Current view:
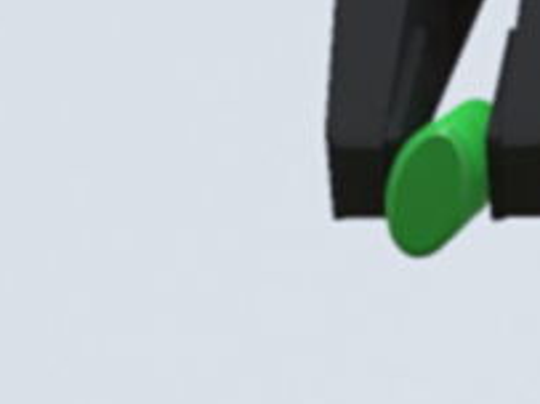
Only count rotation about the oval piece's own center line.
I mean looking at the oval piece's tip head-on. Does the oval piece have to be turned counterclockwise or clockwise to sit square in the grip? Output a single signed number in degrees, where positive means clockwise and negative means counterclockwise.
-16
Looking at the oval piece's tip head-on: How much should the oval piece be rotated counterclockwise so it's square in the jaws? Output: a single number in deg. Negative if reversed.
16
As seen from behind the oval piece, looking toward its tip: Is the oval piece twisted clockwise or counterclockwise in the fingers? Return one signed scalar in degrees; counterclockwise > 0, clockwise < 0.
16
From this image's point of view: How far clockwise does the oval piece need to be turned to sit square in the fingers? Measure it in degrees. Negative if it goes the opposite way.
-16
